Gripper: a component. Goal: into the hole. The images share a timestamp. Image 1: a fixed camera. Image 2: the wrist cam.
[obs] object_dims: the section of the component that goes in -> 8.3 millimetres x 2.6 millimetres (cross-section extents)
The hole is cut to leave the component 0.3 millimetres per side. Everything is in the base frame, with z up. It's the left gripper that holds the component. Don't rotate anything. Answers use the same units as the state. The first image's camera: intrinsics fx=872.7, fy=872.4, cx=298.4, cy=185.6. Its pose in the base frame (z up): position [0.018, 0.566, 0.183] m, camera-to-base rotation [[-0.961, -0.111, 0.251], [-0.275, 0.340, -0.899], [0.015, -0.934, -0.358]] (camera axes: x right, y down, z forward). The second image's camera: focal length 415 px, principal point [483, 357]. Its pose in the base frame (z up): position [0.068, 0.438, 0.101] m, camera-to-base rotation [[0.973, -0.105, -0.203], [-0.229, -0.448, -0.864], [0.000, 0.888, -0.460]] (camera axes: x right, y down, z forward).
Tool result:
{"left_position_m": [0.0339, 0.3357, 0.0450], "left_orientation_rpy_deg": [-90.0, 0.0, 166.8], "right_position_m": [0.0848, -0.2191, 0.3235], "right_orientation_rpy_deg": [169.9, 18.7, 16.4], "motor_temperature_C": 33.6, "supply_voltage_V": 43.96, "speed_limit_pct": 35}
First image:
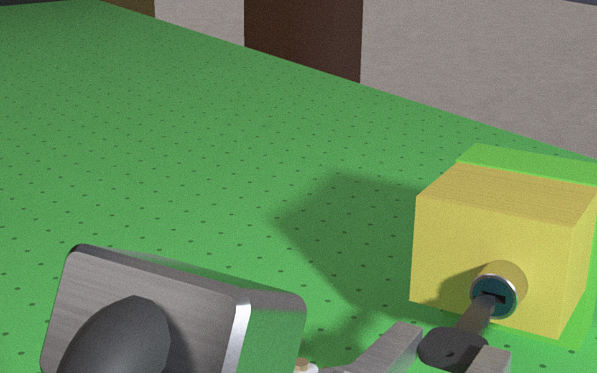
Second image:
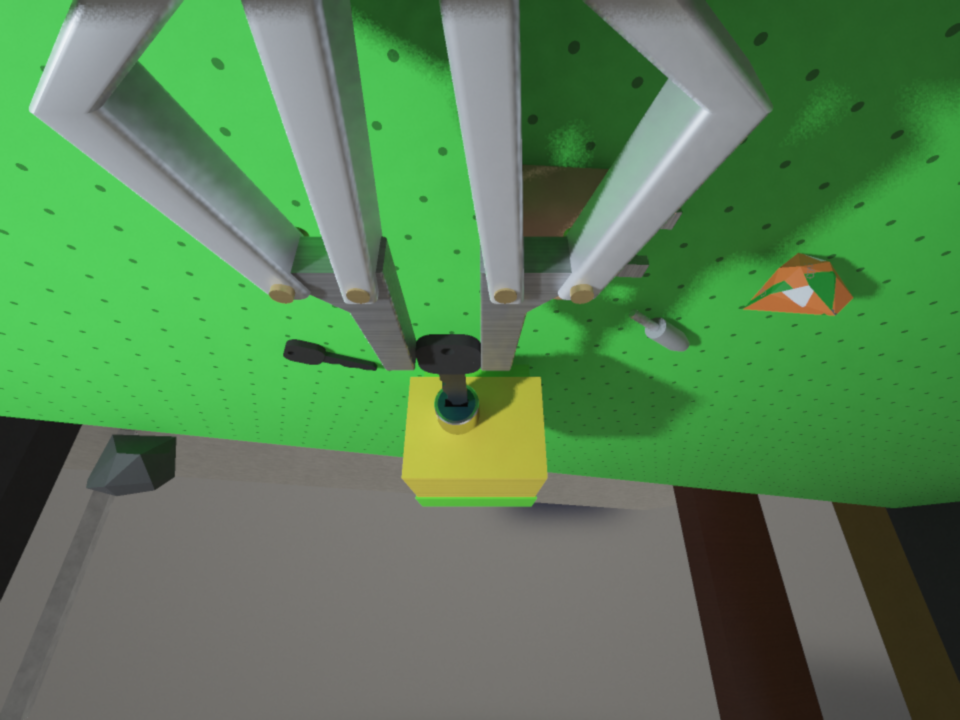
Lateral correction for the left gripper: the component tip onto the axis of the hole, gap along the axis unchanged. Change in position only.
[0.0000, 0.0000, 0.0001]
